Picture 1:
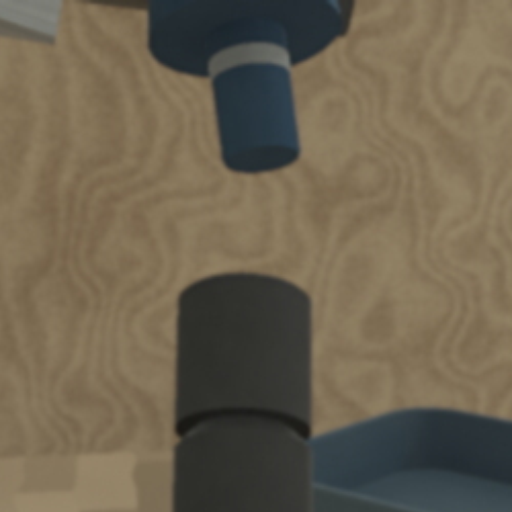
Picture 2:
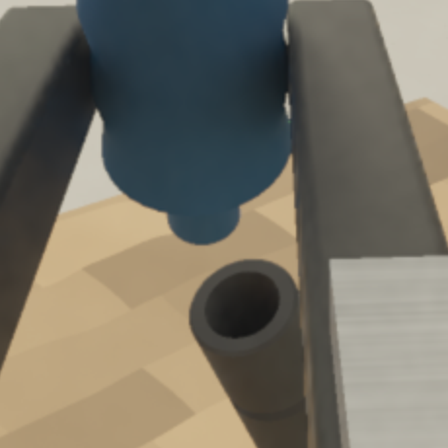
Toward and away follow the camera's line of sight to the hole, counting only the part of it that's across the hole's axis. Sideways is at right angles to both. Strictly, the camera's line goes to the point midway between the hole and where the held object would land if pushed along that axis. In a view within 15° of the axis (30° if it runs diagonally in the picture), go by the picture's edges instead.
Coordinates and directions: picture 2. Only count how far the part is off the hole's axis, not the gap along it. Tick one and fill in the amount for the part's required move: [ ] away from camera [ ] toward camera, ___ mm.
Toward camera, 1.6 mm
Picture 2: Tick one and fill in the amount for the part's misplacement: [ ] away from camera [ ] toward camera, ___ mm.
Away from camera, 1.6 mm
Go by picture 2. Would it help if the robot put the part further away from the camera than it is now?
No
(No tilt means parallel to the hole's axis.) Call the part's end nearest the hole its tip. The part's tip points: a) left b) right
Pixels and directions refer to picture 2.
a
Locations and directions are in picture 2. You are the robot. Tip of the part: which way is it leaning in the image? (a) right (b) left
b
